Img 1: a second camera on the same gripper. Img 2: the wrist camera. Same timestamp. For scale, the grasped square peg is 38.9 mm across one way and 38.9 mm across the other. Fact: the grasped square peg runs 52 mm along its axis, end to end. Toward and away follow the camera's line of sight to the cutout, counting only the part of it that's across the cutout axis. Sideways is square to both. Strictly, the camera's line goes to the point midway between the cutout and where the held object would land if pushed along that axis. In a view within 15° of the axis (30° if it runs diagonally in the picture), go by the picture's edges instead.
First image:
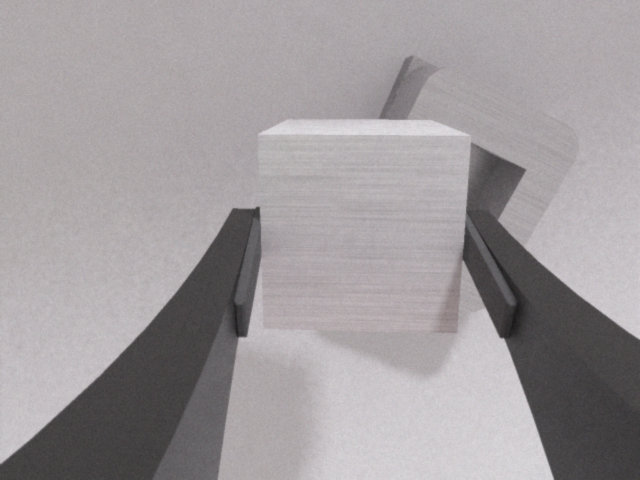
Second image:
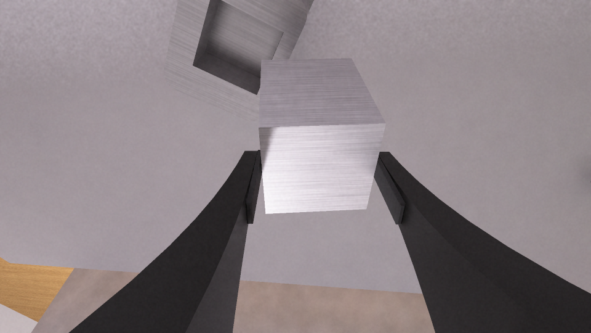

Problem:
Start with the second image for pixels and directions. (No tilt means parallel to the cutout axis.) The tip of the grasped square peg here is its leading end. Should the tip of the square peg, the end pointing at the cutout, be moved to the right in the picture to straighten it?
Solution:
Yes
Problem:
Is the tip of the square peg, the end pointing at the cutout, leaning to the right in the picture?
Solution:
No
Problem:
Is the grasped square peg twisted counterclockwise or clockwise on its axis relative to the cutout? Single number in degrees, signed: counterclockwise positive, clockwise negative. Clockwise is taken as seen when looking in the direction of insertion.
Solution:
+25
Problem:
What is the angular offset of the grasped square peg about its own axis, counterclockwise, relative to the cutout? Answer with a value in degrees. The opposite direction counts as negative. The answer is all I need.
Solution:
+25
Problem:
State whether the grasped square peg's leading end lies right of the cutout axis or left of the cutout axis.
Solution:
right
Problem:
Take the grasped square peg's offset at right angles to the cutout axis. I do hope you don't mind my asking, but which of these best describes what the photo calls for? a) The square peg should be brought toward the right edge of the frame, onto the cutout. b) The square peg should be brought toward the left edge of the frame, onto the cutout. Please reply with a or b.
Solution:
b
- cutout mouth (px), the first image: [452, 197]
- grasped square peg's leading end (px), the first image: [357, 189]
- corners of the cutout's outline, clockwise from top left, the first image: [431, 122], [526, 169], [472, 265], [379, 224]
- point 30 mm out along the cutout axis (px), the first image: [483, 220]
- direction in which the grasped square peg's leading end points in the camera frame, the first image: [0.05, -0.26, 0.97]
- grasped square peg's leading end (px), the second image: [305, 99]
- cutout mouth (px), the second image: [236, 49]
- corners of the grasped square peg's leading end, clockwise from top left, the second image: [261, 59], [351, 58], [342, 133], [266, 135]
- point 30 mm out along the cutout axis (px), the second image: [221, 69]
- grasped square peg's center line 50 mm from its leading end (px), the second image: [318, 169]
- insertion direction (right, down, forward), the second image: [0.07, -0.61, 0.79]
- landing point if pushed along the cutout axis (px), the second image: [308, 72]
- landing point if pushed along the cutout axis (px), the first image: [342, 166]
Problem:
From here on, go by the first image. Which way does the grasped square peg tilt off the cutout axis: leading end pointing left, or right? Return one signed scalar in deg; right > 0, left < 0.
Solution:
+8
